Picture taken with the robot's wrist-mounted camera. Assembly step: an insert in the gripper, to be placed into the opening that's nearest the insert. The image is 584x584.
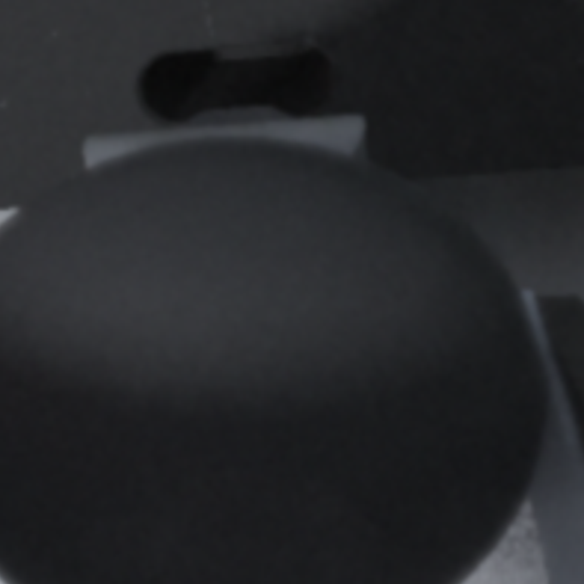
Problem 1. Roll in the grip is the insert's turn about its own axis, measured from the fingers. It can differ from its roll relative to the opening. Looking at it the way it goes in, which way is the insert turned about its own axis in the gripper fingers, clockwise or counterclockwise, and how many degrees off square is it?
5° counterclockwise
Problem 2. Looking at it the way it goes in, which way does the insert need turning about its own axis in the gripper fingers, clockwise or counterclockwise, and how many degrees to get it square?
5° clockwise
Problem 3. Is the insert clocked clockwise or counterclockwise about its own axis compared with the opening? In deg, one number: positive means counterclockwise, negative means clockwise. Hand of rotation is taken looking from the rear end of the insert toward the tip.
0
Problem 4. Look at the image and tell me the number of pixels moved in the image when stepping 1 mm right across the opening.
9.4
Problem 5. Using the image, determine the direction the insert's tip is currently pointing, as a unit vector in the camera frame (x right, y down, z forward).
[-0.01, -0.42, 0.91]
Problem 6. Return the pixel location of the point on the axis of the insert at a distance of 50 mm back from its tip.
[233, 434]
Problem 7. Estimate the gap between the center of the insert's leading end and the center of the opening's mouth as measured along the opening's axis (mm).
7.6 mm
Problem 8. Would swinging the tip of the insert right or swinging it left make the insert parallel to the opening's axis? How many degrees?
0 degrees
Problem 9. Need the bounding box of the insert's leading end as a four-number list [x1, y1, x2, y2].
[193, 106, 281, 141]
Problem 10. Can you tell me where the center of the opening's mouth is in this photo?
[237, 85]
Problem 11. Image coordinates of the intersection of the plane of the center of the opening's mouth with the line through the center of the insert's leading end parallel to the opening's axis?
[237, 94]
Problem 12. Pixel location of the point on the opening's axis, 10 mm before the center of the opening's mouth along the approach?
[237, 124]
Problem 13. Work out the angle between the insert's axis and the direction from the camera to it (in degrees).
25 degrees
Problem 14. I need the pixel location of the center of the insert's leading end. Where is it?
[237, 124]
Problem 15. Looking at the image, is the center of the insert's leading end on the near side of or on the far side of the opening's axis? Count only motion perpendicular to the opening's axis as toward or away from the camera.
Far side
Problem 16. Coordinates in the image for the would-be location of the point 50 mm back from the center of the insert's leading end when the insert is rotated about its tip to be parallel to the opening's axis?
[233, 435]
